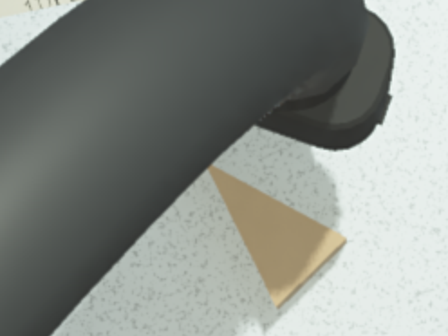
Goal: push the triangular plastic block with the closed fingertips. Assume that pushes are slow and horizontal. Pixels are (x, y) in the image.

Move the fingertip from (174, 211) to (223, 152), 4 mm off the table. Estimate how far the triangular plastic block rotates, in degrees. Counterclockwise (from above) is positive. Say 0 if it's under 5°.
-22
